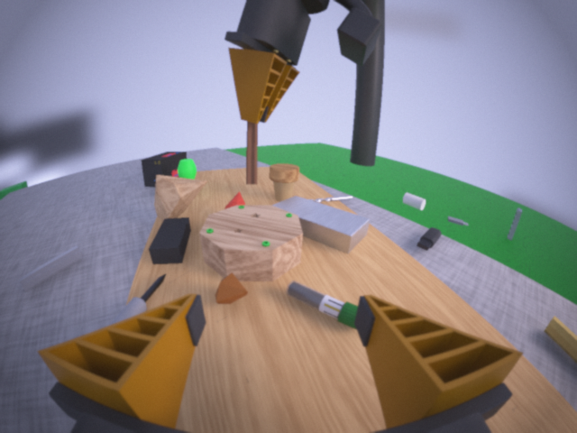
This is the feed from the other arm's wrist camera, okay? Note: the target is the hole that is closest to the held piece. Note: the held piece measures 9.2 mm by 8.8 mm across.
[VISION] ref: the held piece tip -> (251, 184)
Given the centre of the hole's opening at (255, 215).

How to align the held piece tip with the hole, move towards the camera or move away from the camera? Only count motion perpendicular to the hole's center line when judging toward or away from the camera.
Towards
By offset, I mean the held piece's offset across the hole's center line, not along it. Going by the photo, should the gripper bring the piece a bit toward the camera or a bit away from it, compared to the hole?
A bit toward the camera, 4.4 mm.
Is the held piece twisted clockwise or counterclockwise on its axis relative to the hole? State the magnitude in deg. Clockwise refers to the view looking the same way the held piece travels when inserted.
Can't tell exactly from this view: somewhere between 13 degrees clockwise and 28 degrees counterclockwise. A closer look or another angle would help.
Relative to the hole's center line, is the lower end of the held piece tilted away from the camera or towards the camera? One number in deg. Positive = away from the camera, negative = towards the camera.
-18
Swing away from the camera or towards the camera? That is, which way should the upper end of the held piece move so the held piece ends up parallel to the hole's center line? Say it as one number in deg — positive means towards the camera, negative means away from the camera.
+18
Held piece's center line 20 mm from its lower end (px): (251, 160)
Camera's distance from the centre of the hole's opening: 20.0 cm
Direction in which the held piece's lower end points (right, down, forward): [-0.01, 0.99, 0.12]
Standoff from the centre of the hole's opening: 25.7 mm
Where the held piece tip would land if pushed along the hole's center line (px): (251, 213)
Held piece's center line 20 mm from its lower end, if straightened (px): (251, 160)
